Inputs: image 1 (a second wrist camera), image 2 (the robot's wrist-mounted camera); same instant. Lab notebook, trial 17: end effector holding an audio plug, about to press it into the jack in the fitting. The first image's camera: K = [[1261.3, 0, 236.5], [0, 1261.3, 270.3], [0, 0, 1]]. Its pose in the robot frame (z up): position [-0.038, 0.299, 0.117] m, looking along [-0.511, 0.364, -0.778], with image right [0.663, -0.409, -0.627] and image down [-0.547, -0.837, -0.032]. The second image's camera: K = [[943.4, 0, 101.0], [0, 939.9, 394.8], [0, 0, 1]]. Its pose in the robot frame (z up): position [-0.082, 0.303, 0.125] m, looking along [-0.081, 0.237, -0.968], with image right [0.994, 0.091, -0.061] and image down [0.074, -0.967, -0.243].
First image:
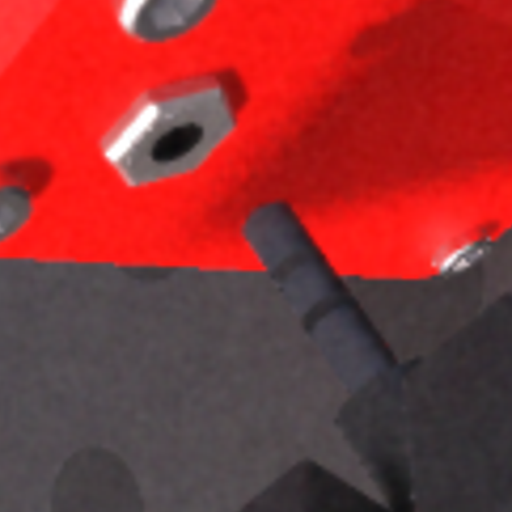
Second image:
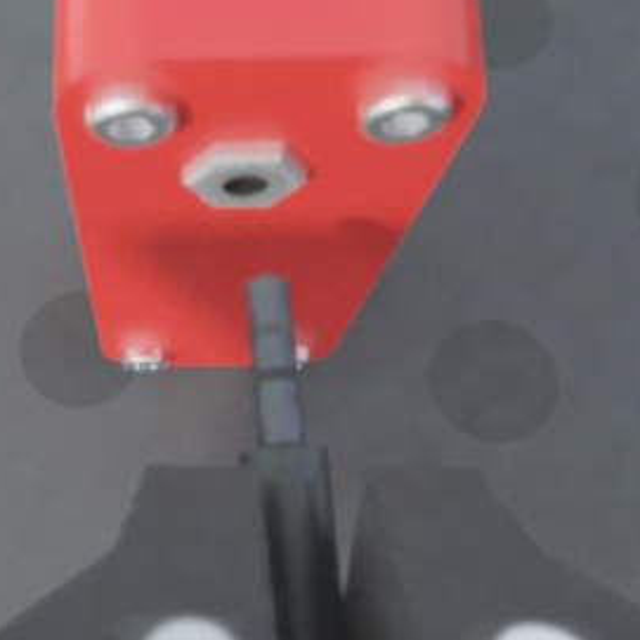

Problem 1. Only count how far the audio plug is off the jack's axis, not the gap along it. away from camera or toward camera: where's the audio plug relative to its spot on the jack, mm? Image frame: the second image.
away from camera, 2 mm
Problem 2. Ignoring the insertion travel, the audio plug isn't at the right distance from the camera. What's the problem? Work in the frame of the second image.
It's too far from the camera.
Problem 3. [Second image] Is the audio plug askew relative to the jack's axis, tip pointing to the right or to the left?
left
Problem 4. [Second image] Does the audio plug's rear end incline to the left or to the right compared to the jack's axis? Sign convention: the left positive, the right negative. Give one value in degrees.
-3
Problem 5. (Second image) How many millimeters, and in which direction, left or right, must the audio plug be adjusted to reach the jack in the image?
1 mm, left
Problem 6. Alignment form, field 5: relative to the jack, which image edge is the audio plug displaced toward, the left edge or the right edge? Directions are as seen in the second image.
Right edge
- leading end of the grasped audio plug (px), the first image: [262, 213]
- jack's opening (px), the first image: [176, 142]
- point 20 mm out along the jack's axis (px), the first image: [328, 403]
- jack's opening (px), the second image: [245, 185]
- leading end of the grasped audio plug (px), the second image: [266, 278]
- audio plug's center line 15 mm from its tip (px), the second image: [283, 467]
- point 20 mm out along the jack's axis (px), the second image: [250, 434]
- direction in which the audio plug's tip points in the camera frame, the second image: [-0.04, -0.97, 0.25]
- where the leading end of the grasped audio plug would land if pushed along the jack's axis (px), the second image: [264, 195]
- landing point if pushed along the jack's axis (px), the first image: [211, 128]
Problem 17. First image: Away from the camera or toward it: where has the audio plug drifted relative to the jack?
Away from it
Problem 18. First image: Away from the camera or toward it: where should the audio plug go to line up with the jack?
Toward it
